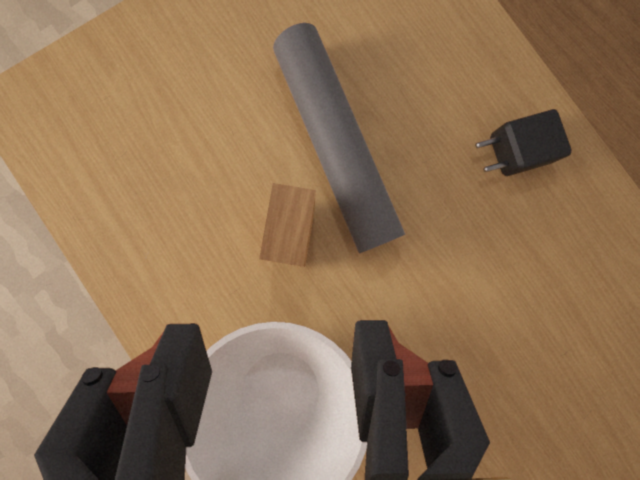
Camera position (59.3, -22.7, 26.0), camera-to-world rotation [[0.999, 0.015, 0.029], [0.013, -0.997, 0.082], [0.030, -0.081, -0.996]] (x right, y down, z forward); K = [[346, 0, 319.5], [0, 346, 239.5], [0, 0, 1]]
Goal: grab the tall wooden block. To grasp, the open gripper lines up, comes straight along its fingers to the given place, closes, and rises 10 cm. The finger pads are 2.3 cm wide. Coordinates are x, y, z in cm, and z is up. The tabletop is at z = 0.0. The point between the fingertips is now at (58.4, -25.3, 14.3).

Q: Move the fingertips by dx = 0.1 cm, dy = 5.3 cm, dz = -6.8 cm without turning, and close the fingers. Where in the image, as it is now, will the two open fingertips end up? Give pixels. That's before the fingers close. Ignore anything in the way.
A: (250, 219) and (339, 218)

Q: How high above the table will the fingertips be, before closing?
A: 7.5 cm

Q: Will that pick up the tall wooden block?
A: Yes
